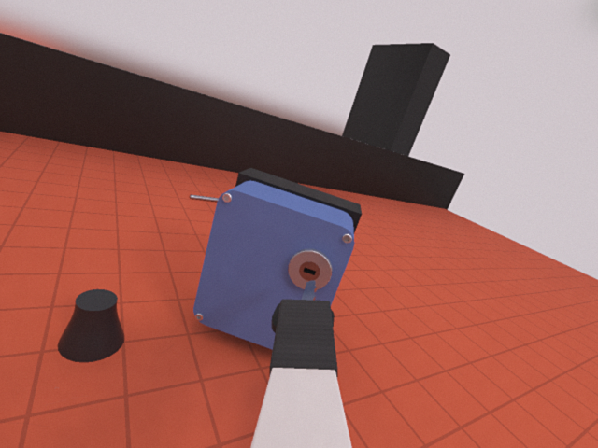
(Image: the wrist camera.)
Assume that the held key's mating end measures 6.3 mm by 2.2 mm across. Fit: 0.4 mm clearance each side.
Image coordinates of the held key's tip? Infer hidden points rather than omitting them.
(313, 282)
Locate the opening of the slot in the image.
(309, 271)
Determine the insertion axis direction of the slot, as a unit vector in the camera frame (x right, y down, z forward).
[0.15, -0.29, 0.95]
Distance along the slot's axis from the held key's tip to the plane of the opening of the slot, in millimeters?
16.9 mm
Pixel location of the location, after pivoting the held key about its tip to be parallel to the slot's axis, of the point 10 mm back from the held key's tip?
(311, 291)
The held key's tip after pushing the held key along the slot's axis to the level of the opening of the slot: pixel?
(316, 268)
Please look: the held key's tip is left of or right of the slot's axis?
right
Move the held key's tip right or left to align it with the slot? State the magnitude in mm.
3.4 mm left
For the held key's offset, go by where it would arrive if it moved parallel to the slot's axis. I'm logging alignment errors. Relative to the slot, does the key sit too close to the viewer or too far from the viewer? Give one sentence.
It sits too close to the viewer.
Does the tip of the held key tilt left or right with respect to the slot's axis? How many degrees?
1° right
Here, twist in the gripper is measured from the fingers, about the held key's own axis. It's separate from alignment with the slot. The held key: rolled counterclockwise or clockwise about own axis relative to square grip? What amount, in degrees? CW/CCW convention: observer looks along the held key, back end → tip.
3° clockwise
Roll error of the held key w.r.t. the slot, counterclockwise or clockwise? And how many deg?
13° counterclockwise
